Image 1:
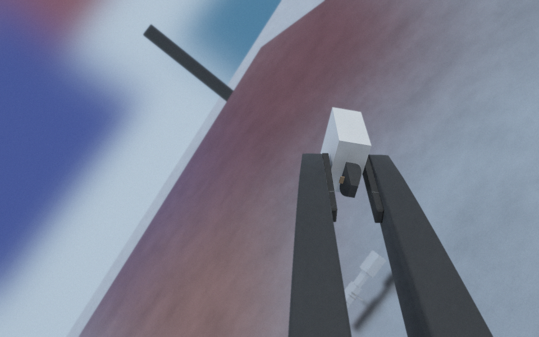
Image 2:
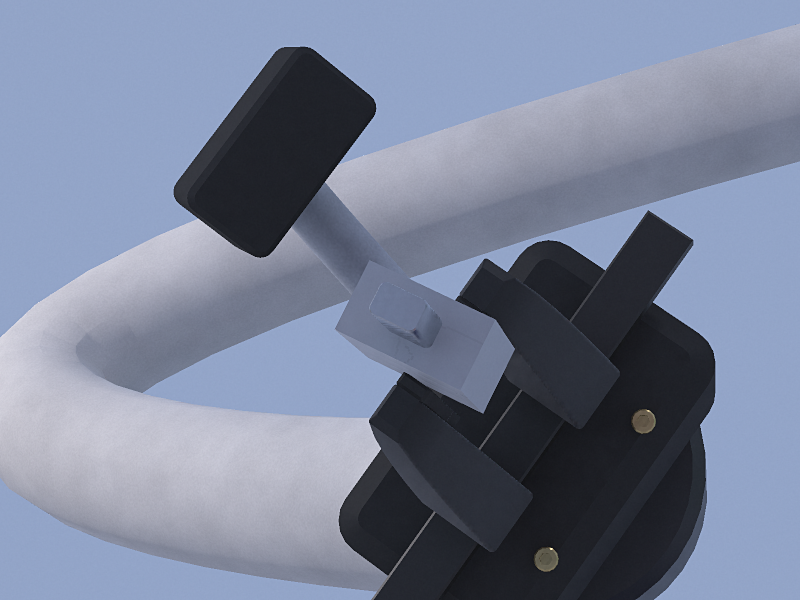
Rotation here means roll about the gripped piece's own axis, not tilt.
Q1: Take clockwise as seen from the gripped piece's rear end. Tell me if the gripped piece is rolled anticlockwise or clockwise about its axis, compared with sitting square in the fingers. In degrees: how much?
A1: Clockwise, 9.3 deg
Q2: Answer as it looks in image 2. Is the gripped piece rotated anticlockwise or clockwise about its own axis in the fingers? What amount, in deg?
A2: Anticlockwise, 9.3 deg
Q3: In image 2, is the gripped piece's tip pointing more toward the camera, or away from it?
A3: Toward
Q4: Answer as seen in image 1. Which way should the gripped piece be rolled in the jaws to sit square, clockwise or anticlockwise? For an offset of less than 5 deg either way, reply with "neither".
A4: Anticlockwise
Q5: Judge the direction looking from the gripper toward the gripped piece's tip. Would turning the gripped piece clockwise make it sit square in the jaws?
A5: No
